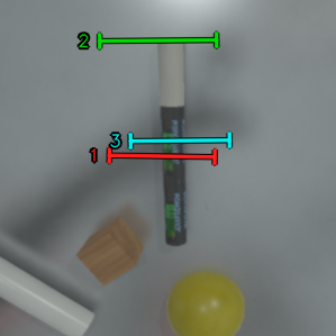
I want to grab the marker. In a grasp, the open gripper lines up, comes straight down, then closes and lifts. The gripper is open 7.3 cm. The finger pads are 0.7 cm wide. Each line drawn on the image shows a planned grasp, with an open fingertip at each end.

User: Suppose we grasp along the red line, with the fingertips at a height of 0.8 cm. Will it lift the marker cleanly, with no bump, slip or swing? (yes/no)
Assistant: yes
